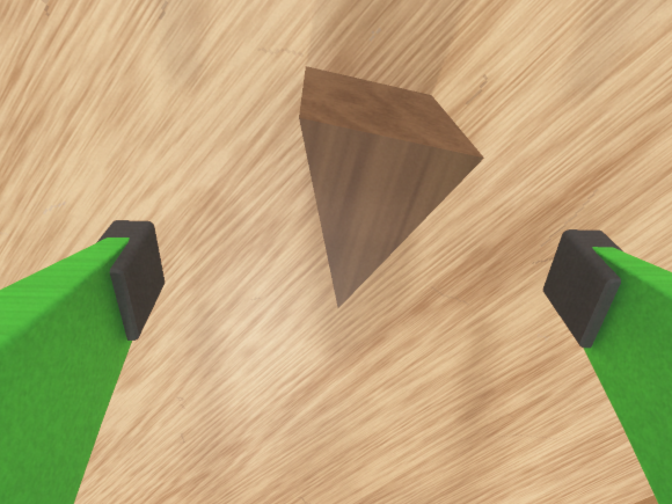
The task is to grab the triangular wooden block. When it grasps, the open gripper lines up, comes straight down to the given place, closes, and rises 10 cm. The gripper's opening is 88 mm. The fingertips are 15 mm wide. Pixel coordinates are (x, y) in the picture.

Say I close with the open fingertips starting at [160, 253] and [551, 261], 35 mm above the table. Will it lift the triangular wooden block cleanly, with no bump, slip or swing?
Yes
